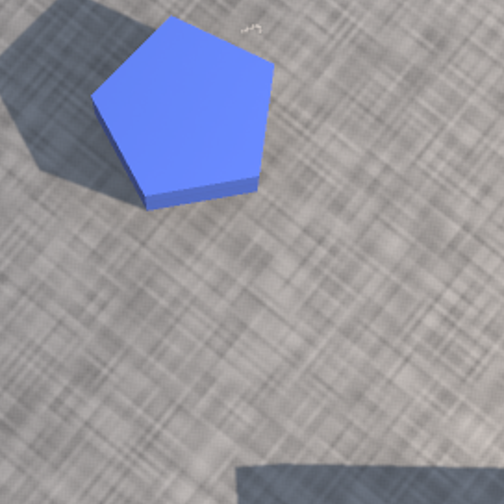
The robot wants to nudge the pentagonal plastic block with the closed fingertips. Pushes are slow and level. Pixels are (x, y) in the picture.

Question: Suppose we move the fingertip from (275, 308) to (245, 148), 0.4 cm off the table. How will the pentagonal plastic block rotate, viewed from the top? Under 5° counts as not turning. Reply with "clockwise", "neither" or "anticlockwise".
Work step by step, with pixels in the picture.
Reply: In the picture, it goes mostly up.
The center of mass is at (188, 118). Projected to the push's height, it's at (188, 123).
The push's line passes right of the center of mass.
Pushing up, right of the center of mass, turns it counterclockwise.
Answer: anticlockwise
